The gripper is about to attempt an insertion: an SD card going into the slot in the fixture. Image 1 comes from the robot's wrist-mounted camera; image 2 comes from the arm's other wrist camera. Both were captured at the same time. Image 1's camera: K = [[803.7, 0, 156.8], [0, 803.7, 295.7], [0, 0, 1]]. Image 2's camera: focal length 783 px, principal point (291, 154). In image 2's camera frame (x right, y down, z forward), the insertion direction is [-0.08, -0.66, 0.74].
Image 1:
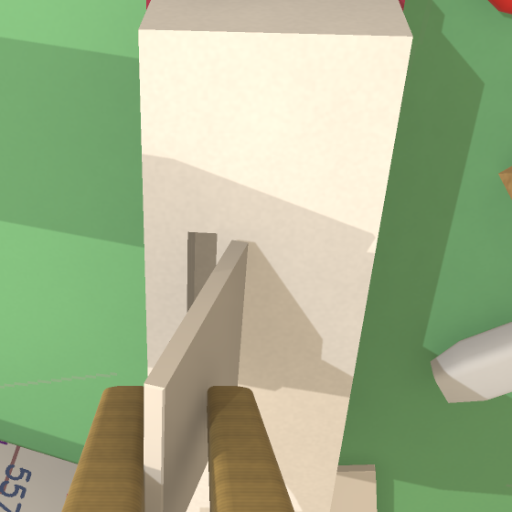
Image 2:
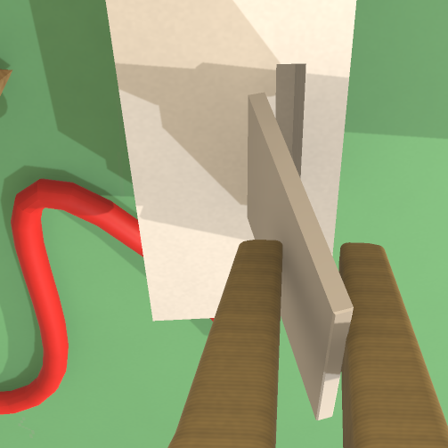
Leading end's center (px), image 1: (234, 321)
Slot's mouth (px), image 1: (200, 313)
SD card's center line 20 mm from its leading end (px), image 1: (189, 411)
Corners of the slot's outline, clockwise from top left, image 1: (187, 231), (217, 233), (211, 383), (186, 382)
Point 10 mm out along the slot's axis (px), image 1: (194, 361)
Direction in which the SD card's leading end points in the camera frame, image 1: [0.34, -0.48, 0.81]
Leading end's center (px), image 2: (254, 158)
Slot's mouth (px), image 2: (288, 141)
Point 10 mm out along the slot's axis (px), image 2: (294, 193)
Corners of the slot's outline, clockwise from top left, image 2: (276, 64), (306, 63), (299, 207), (273, 208)
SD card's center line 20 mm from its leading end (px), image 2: (299, 280)
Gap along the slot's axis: 2.4 mm
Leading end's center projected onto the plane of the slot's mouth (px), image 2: (254, 147)
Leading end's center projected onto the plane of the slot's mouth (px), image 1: (235, 310)

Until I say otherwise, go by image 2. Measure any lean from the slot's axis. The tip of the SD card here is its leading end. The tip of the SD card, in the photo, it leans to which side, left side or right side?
left

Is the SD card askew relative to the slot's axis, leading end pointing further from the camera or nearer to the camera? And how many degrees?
7° nearer

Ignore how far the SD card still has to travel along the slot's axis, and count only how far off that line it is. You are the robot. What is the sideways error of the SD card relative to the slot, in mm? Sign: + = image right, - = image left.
-4.8 mm

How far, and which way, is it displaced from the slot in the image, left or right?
4.8 mm left
